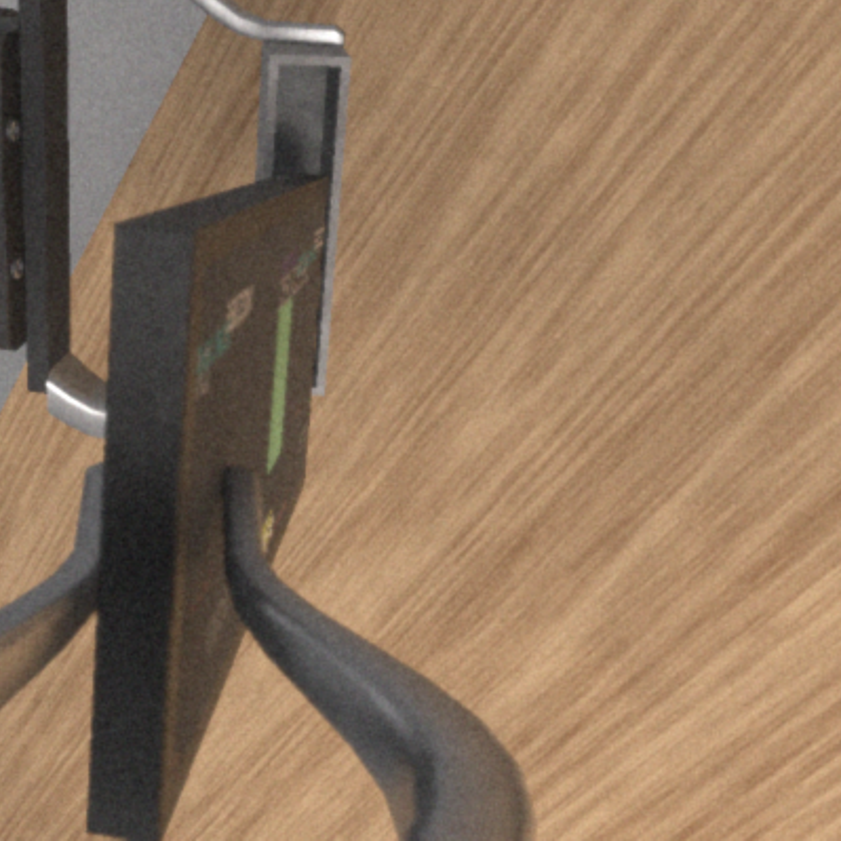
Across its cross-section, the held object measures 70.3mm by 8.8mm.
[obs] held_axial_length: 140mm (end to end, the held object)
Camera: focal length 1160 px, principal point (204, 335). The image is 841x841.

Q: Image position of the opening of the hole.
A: (298, 234)
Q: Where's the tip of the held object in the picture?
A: (297, 331)
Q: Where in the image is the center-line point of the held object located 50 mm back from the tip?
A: (263, 377)
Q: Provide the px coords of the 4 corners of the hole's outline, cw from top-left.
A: (278, 64), (341, 66), (316, 388), (260, 386)
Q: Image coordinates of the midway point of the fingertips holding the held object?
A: (171, 473)
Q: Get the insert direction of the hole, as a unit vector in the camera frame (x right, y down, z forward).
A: [-0.01, -0.37, 0.93]
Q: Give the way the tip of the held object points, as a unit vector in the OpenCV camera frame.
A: [0.20, -0.17, 0.96]
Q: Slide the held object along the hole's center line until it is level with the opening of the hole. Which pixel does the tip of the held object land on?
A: (294, 319)
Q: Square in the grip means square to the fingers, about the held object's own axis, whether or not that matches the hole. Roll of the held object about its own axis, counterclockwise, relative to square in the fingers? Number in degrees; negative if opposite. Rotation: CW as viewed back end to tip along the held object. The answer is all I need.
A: -1
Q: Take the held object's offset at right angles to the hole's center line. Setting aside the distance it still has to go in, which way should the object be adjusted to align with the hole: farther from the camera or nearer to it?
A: Nearer
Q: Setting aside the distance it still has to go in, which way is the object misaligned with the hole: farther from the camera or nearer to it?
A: Farther
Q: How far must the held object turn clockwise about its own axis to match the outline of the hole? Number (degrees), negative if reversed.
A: -1
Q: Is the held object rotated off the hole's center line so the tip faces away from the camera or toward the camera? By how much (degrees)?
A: away, 14 degrees
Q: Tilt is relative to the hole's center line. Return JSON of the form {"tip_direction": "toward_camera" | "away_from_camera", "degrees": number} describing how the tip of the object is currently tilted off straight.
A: {"tip_direction": "away_from_camera", "degrees": 14}
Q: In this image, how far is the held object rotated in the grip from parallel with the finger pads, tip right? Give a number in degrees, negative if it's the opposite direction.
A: +13
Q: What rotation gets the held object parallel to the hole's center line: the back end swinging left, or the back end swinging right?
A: right
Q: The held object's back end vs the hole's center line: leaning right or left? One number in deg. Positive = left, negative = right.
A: +9
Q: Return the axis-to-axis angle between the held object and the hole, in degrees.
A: 17 degrees
